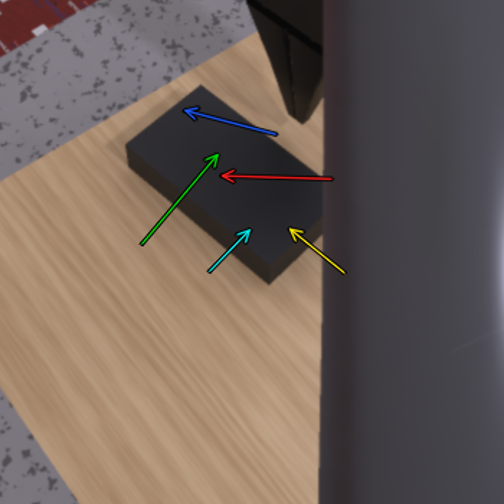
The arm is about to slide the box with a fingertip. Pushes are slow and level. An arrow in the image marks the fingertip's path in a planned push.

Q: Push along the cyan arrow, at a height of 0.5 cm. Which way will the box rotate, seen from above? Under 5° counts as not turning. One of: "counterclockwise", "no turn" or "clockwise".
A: counterclockwise
